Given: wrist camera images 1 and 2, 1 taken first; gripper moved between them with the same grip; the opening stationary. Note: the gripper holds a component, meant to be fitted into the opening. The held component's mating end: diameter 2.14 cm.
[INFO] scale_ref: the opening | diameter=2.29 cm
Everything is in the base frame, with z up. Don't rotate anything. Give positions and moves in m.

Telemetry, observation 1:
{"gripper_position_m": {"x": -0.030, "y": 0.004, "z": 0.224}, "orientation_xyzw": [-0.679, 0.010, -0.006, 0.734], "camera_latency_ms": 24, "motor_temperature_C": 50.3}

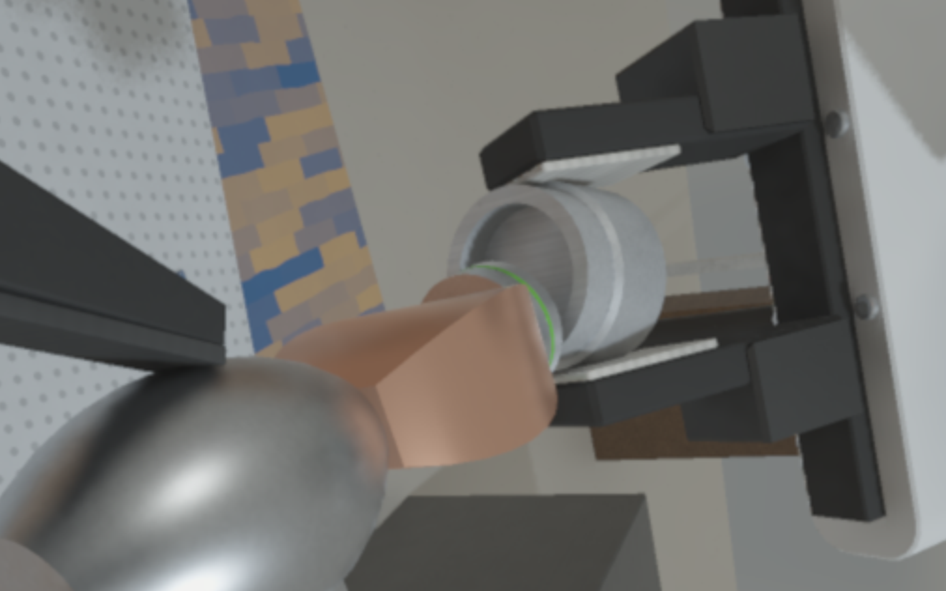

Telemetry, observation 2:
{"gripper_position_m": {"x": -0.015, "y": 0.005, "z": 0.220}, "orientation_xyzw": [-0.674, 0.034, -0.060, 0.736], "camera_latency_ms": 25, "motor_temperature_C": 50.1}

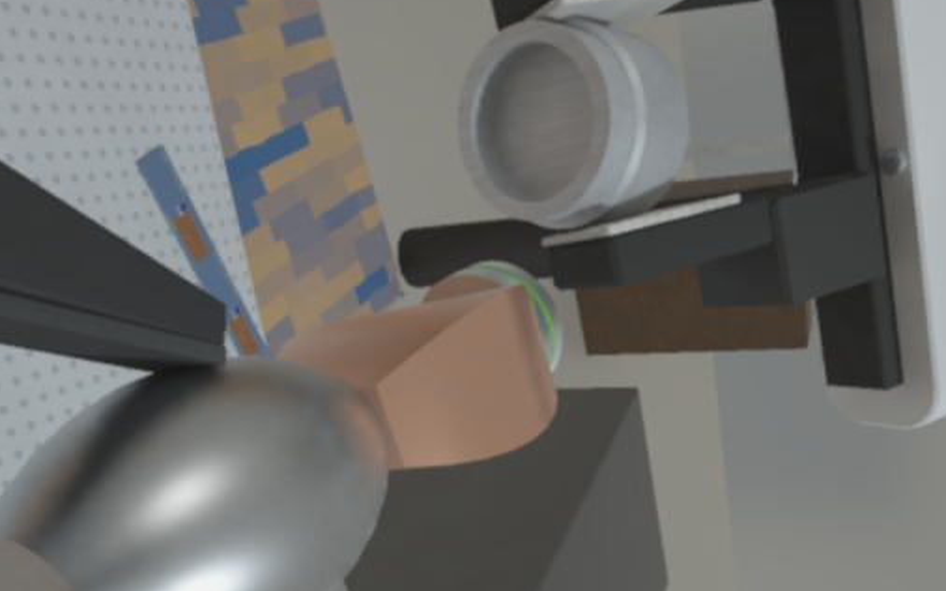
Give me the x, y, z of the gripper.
{"x": -0.015, "y": 0.005, "z": 0.220}

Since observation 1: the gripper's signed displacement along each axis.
{"x": 0.015, "y": 0.001, "z": -0.004}
